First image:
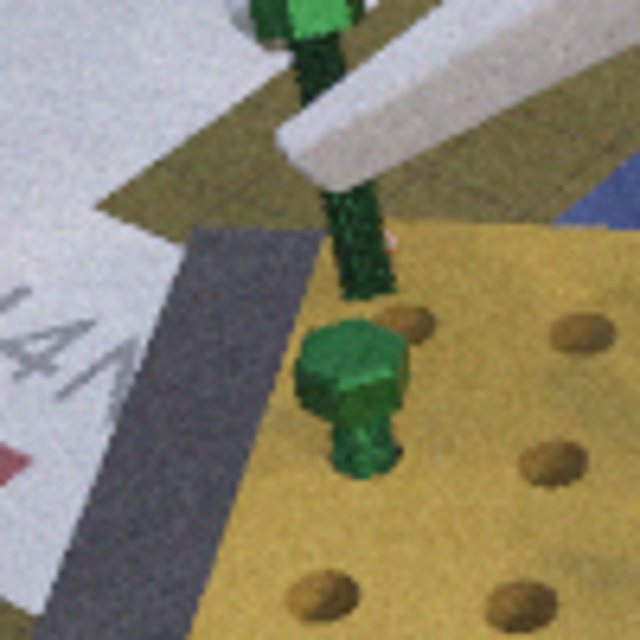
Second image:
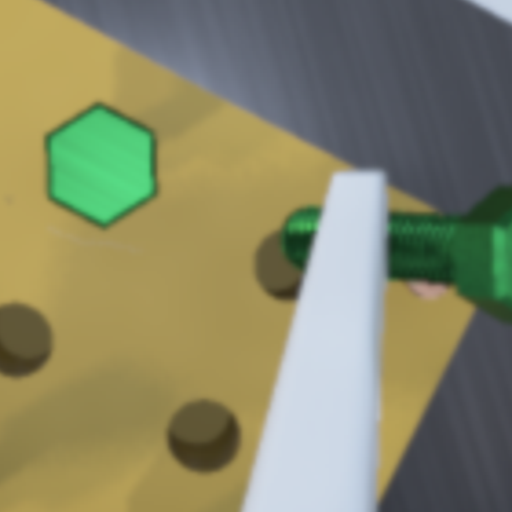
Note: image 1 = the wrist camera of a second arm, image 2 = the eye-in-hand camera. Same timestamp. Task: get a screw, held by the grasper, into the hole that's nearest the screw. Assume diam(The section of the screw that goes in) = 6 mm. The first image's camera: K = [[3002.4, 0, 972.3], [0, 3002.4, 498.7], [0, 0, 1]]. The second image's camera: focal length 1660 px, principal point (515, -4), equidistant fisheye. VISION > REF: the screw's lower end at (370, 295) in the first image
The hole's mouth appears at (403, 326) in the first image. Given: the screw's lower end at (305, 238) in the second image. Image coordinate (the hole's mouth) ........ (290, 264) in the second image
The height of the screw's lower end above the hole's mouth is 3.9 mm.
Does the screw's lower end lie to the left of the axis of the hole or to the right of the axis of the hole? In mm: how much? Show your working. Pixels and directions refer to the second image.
Leading end at (305, 238), hole at (290, 264)
Gap along the axis ≈ 3.9 mm
Pushed straight in, it lands at (301, 237)
Its miss has a component of 10.4 px right
Scale that way ≈ 10.93 px/mm
Offset = 10.4 / 10.93 = 1.0 mm
Final answer: 1.0 mm right

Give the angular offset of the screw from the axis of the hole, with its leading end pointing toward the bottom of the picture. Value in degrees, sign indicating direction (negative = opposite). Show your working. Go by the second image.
Leading end at (305, 238)
20 mm back along its center line: (451, 250)
If it were straight, that would be at (332, 246)
The difference has a component of 5.5 px toward the bottom of the picture
At about 12.78 px/mm, that's 5.5 / 12.78 = 0.4 mm
Its tail end leans asin(0.4 / 20) = 1° that way, so its leading end points toward the top of the picture
Final answer: -1

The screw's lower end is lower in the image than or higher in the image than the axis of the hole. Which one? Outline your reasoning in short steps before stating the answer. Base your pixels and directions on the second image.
Leading end at (305, 238), hole at (290, 264)
Gap along the axis ≈ 3.9 mm
Pushed straight in, it lands at (301, 237)
Its miss has a component of 27.9 px toward the top of the picture
Scale that way ≈ 10.97 px/mm
Offset = 27.9 / 10.97 = 2.5 mm
Final answer: Higher

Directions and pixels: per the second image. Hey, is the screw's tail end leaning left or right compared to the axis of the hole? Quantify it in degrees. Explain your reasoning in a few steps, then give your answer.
Leading end at (305, 238)
20 mm back along its center line: (451, 250)
If it were straight, that would be at (332, 246)
The difference has a component of 123.9 px right
At about 12.67 px/mm, that's 123.9 / 12.67 = 9.8 mm
Its tail end leans asin(9.8 / 20) = 29° that way, so its leading end points left
Final answer: 29° right
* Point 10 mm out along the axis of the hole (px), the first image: (392, 244)
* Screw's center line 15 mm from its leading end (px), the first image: (337, 143)
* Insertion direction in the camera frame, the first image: [-0.02, 0.74, 0.67]
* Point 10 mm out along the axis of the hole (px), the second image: (301, 270)
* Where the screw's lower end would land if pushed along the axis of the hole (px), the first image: (375, 326)
